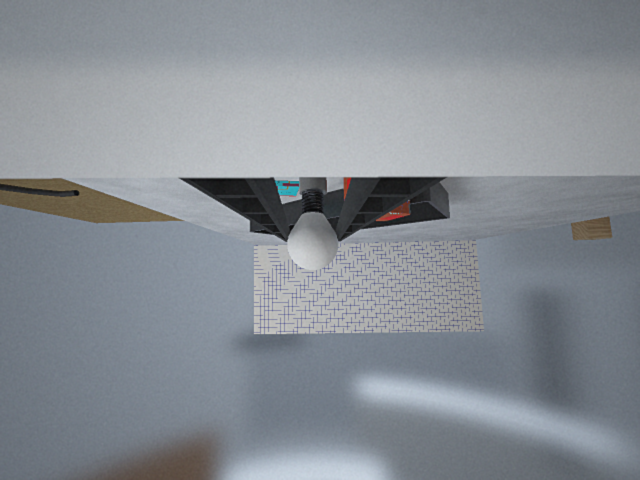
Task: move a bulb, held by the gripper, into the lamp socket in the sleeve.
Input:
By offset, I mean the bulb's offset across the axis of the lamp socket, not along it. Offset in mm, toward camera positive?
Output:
4.3 mm

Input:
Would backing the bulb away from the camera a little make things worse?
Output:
No

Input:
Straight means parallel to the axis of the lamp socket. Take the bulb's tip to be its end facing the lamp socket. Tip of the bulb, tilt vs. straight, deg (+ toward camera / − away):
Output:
-6°

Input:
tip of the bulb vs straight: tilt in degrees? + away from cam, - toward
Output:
+6°

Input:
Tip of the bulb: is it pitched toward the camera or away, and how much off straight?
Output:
Away, 6°
